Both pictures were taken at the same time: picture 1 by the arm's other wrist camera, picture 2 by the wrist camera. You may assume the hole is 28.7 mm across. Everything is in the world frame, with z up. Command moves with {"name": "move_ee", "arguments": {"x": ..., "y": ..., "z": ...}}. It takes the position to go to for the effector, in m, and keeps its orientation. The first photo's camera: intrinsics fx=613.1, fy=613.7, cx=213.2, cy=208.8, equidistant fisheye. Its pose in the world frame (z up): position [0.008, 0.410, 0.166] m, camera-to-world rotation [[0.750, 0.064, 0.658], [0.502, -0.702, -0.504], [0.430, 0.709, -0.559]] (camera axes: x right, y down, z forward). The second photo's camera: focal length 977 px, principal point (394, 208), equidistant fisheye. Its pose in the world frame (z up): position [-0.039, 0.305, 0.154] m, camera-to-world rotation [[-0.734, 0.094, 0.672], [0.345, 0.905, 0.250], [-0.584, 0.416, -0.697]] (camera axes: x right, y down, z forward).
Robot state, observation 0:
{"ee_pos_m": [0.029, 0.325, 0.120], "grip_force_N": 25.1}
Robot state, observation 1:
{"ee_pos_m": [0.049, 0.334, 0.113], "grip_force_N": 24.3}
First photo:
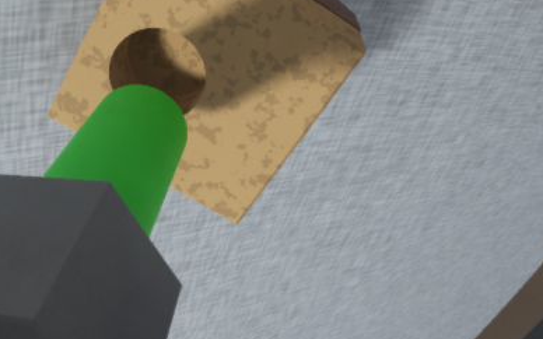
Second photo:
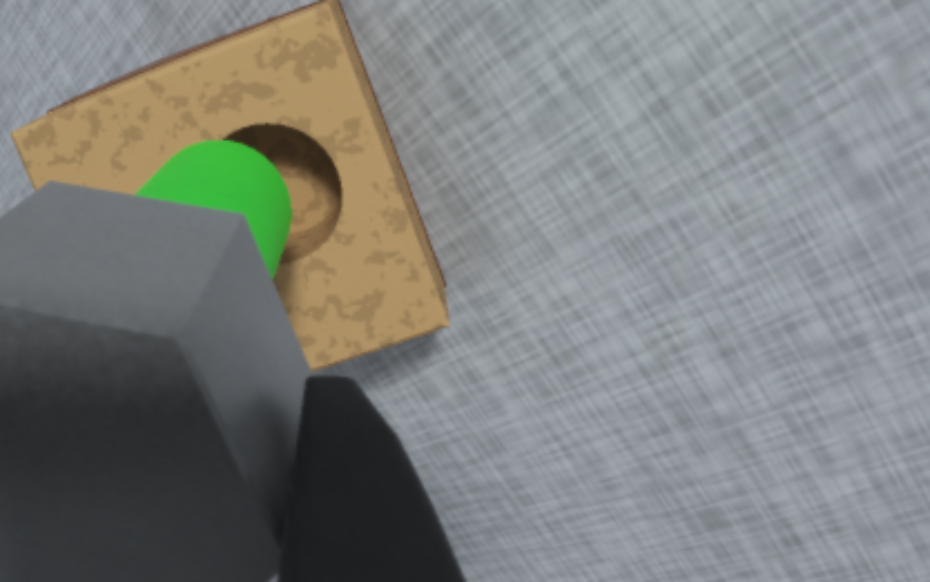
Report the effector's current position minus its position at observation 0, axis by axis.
[0.020, 0.009, -0.007]
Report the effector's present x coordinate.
0.049
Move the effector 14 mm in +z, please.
{"name": "move_ee", "arguments": {"x": 0.049, "y": 0.334, "z": 0.127}}
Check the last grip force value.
24.3 N
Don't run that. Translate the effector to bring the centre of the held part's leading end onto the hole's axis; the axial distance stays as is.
{"name": "move_ee", "arguments": {"x": 0.046, "y": 0.339, "z": 0.111}}
